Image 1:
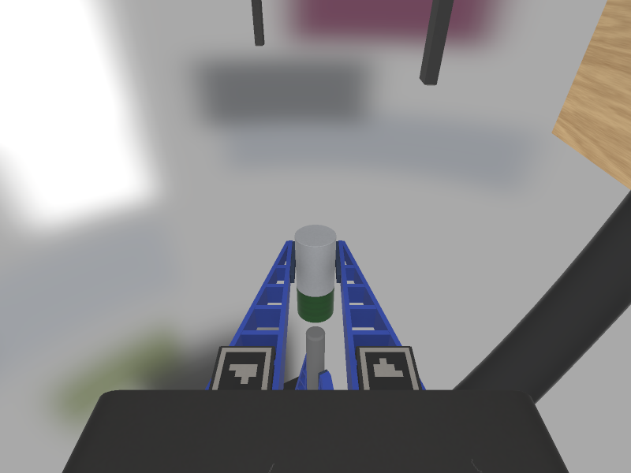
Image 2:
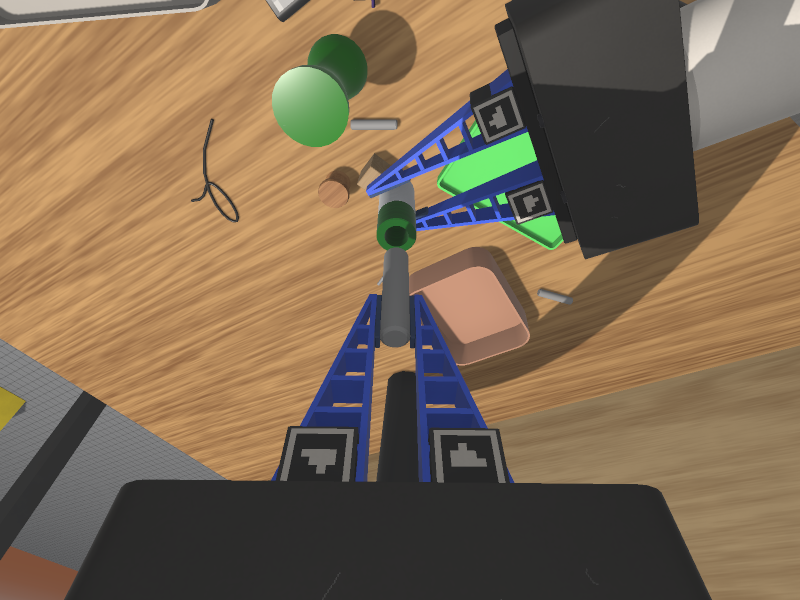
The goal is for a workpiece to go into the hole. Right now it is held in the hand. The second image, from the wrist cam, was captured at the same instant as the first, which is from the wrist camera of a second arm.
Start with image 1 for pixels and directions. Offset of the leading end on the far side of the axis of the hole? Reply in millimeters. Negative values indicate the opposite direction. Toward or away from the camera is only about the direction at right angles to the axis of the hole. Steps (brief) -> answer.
Image 1: leading end at (315, 332), hole at (315, 310)
Image 2: leading end at (396, 256), hole at (396, 236)
Let g be the gap along the axis, d the offset away from image 1's camera, and s the offset to the right in image 1
s ≈ 0.0 mm
In image 1 it looks 10.8 mm out along the axis: 0.72 g - 0.7 d = 10.8
In image 2 it looks 7.9 mm out along the axis: 0.52 g + 0.4 d + 0.75 s = 7.9
Solving: g = 15.1 mm, d = 0.1 mm
=> 0.1
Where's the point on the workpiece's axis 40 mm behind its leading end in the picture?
(315, 381)
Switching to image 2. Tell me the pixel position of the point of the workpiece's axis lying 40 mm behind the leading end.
(395, 324)
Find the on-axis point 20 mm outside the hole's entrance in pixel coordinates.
(396, 263)
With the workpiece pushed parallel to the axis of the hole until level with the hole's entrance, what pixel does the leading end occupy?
(396, 236)
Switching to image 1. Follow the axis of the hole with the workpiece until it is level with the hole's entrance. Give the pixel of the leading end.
(315, 310)
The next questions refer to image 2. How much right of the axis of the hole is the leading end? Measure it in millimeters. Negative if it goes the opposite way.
0.0
